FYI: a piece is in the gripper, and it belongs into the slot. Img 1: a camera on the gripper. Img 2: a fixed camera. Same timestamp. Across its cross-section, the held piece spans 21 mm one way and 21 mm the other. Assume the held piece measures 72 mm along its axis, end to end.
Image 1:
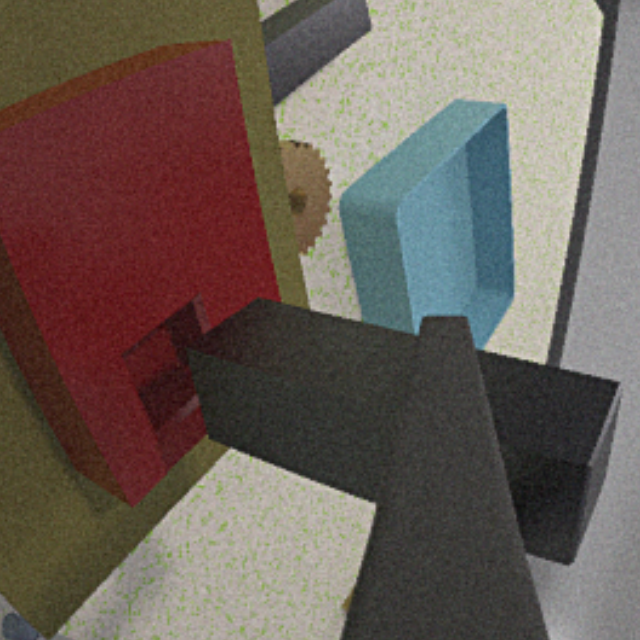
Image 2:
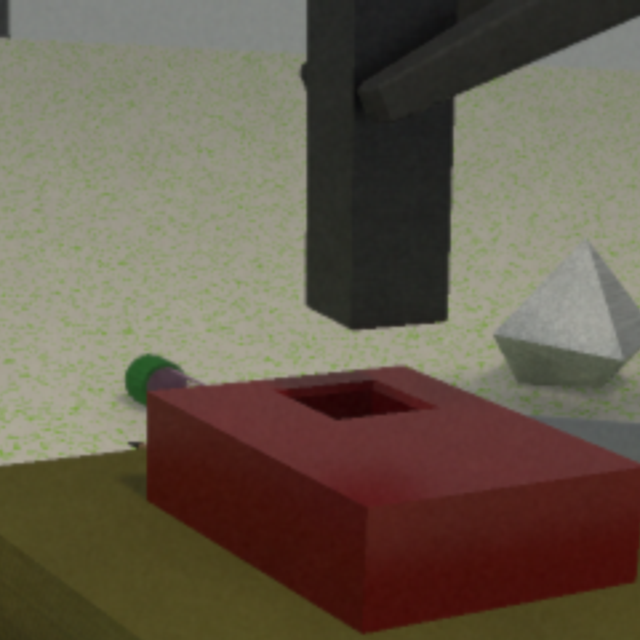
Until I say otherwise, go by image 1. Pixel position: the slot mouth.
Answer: (177, 368)
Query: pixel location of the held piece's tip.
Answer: (230, 366)
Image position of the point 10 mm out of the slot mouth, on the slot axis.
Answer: (208, 381)
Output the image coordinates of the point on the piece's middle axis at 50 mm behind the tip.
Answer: (467, 439)
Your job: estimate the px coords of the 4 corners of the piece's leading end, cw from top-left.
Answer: (185, 347), (254, 300), (268, 382), (208, 434)
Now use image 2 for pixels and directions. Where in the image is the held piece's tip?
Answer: (376, 315)
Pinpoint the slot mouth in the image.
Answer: (356, 399)
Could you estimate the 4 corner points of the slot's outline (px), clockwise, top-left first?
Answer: (283, 391), (372, 381), (429, 406), (338, 417)
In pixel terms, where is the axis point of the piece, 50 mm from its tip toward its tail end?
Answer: (380, 51)
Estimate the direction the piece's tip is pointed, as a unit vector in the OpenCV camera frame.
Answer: [-0.04, 0.92, 0.38]
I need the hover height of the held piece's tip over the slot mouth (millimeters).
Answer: 19 mm
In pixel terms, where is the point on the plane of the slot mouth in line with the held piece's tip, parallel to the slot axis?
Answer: (371, 407)
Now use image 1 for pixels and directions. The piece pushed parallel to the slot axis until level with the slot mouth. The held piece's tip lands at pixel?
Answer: (169, 344)
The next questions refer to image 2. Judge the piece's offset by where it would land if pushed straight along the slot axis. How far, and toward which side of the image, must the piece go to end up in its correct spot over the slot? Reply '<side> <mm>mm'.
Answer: left 3mm
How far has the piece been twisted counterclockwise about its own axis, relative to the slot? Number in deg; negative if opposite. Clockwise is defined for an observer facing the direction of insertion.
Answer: -7
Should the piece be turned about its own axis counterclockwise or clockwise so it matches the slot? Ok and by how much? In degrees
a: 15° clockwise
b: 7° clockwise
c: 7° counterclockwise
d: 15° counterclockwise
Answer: c
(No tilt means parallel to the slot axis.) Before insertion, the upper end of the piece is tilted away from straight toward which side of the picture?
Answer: Left
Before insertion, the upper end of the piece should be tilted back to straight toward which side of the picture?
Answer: Right
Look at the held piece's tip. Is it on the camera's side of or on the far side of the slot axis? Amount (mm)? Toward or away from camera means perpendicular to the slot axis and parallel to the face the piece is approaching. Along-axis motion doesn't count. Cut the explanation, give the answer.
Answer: Camera's side, 6 mm
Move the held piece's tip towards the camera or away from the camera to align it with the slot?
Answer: Away
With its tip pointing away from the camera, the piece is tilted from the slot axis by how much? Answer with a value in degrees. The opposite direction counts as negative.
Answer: 1
